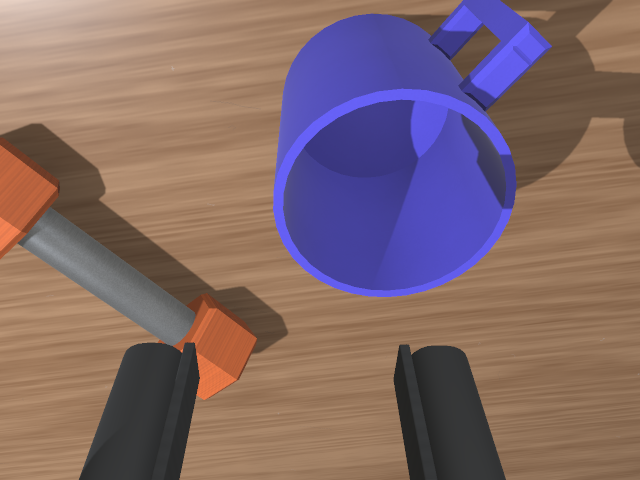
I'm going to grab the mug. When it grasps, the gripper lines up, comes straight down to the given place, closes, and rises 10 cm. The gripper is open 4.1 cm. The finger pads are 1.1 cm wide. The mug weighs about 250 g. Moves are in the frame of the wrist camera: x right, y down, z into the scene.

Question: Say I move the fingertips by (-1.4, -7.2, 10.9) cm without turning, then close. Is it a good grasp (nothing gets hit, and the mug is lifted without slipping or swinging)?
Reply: Yes

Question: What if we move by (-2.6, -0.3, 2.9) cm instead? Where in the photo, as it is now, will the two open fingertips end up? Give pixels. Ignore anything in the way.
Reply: (122, 323) and (280, 325)

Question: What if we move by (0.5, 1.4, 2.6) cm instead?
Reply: (241, 394) and (402, 395)

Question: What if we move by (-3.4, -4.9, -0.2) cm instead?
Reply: (26, 119) and (231, 124)

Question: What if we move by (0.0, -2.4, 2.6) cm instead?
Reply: (220, 242) and (381, 245)

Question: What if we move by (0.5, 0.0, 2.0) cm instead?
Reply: (237, 341) and (404, 342)

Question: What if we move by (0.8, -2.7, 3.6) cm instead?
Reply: (255, 230) and (404, 233)

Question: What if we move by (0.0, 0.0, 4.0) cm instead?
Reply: (230, 328) and (376, 329)
